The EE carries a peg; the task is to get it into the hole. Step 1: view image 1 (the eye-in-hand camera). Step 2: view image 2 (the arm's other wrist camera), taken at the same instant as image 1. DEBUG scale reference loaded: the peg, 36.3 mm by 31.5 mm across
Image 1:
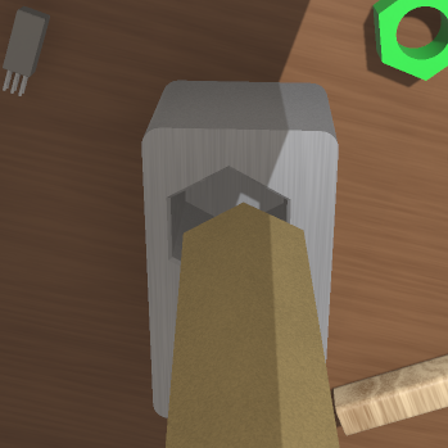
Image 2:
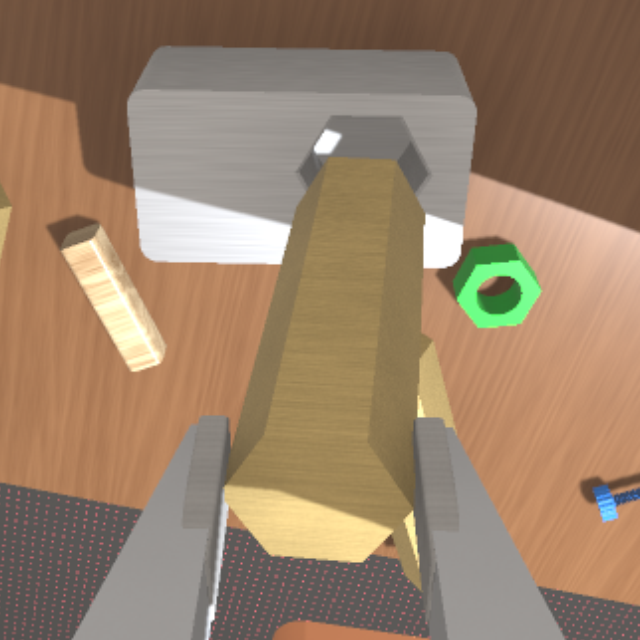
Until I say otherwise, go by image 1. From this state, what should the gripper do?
Tilt the peg's back end 4 degrees left and 5 degrees toward the camera, pivoting on its tip. Move the peg 5 mm left and 1 mm toward the camera. Then guide it straight in.
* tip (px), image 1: [244, 260]
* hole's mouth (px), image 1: [228, 230]
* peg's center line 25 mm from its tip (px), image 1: [246, 322]
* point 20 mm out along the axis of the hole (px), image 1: [224, 267]
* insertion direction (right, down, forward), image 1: [-0.01, -0.37, 0.93]
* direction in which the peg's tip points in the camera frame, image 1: [-0.06, -0.46, 0.89]
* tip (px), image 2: [360, 210]
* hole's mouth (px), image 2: [363, 174]
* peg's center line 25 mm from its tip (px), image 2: [353, 255]
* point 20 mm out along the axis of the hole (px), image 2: [366, 203]
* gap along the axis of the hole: 14 mm
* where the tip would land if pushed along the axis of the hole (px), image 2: [359, 189]
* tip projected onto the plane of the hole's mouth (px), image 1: [245, 234]
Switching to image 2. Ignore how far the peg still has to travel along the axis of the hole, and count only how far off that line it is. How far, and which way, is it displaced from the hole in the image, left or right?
2 mm left
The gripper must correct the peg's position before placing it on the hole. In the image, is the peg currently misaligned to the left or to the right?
To the left
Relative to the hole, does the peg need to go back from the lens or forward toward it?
Forward toward the lens, 5 mm.
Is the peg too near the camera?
No
